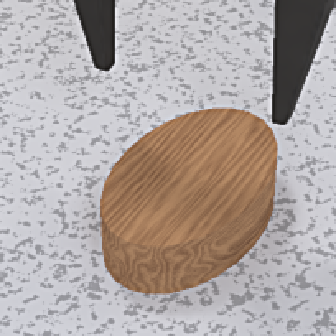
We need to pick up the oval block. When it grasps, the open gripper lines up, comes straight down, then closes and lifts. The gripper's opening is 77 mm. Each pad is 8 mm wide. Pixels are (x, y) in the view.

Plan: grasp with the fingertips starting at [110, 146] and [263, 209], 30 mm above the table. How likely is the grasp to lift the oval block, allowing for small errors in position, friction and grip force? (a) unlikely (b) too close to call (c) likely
a
